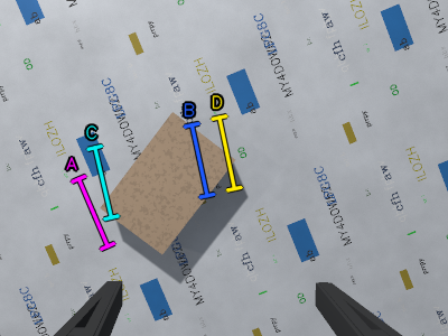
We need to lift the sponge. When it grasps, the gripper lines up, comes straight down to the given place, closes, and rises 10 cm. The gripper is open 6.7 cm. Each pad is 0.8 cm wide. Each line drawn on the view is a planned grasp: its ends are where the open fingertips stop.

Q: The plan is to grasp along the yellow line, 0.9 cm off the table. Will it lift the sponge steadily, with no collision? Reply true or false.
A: false
